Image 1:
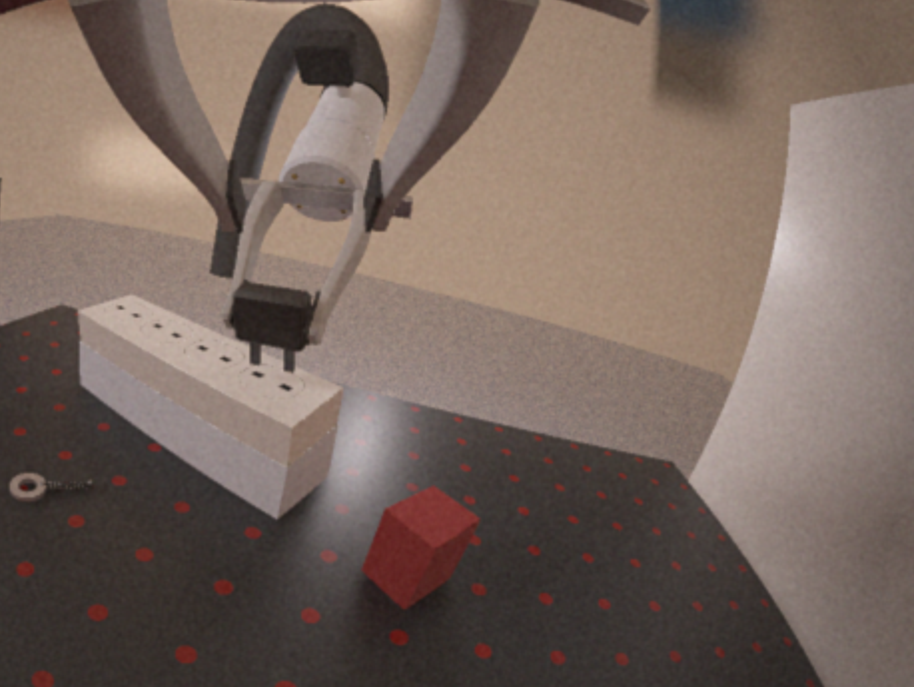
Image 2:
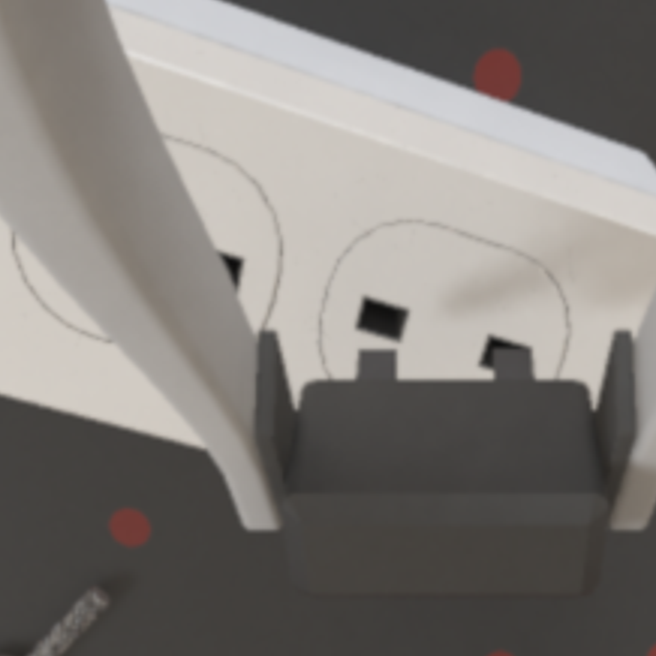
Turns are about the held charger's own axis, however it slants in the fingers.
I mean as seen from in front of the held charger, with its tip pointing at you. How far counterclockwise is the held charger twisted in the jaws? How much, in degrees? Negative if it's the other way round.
0
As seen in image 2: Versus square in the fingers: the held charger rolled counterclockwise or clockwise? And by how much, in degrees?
0 degrees
